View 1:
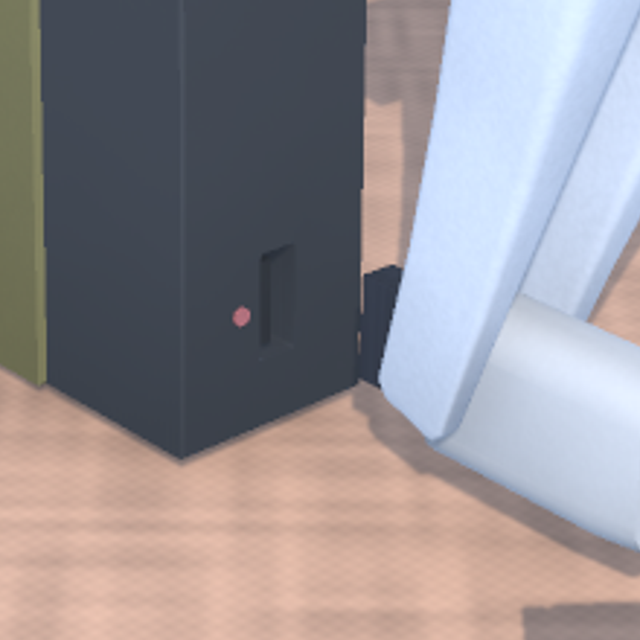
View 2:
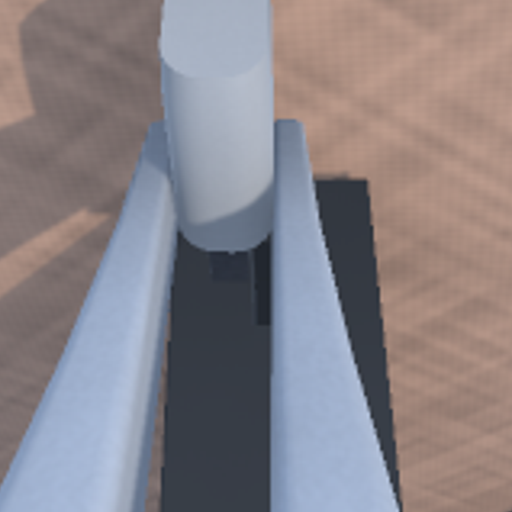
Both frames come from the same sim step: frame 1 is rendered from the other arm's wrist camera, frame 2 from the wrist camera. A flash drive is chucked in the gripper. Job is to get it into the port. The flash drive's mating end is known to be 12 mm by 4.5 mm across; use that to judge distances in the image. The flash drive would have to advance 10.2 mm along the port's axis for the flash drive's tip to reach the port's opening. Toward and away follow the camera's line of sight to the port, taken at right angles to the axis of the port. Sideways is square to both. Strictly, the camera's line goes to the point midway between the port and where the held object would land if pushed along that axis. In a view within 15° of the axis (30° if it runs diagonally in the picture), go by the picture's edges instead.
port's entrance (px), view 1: [277, 301]
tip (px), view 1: [375, 320]
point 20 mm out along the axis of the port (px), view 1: [411, 367]
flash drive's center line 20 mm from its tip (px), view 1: [514, 389]
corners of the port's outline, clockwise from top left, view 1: [260, 254], [295, 241], [294, 348], [259, 361]
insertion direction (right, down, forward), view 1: [-0.65, -0.24, 0.72]
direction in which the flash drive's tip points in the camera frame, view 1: [-0.64, -0.25, 0.73]
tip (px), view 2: [231, 235]
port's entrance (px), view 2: [271, 277]
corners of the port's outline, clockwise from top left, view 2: [251, 233], [289, 232], [293, 325], [252, 326]
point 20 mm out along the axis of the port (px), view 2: [266, 187]
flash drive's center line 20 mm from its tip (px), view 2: [224, 135]
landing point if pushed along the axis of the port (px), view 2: [236, 279]
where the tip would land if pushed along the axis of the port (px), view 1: [308, 288]

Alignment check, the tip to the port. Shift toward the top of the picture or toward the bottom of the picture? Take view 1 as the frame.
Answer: down

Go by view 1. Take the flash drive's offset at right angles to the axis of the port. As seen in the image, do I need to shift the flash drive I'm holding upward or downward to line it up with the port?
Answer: downward

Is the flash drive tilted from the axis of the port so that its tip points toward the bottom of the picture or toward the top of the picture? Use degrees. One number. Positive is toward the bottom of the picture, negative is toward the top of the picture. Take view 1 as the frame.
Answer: -1

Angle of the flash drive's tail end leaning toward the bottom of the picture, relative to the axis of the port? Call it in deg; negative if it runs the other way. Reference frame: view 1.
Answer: 1

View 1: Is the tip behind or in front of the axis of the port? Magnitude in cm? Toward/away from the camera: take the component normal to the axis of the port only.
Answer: 0.4 cm behind

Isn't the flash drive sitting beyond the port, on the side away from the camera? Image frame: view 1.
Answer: Yes

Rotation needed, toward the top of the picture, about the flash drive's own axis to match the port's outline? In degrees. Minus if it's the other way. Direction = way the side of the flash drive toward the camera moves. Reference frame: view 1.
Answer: -1

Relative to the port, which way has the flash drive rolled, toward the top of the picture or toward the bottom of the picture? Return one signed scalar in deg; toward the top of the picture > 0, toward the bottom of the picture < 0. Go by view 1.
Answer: 1
